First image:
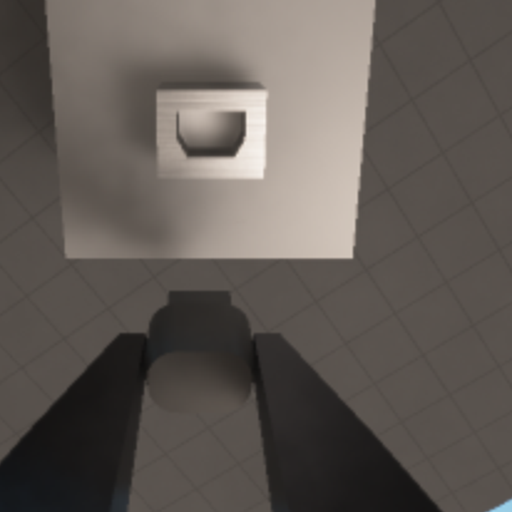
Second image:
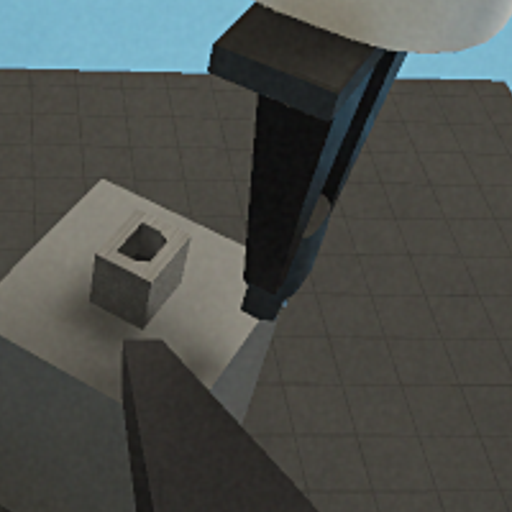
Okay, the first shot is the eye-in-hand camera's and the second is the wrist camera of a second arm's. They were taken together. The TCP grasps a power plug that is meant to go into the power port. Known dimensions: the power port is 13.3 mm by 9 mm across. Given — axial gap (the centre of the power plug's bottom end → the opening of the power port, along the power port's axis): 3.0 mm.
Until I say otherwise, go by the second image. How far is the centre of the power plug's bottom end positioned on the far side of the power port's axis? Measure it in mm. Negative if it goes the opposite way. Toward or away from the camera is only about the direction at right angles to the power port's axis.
-13.2
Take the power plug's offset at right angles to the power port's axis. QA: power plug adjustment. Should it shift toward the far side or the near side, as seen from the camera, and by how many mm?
Far side, 13.2 mm
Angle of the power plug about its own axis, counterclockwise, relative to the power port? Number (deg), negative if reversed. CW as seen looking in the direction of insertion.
0
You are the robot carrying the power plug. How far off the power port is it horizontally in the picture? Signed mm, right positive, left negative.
+32.8 mm
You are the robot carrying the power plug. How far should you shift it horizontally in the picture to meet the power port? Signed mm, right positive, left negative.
-32.8 mm
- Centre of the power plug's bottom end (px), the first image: (199, 308)
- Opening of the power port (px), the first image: (211, 135)
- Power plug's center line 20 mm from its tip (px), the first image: (199, 353)
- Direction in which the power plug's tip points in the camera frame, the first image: [0.00, -0.38, 0.93]
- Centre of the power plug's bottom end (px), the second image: (266, 302)
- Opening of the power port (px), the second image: (143, 244)
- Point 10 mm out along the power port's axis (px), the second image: (148, 215)
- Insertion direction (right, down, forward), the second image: [-0.05, 0.68, 0.73]
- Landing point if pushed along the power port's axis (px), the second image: (263, 311)
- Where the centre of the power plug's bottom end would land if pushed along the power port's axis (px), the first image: (199, 302)
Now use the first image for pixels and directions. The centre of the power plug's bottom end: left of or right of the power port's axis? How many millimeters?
3.3 mm left
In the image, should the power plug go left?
No
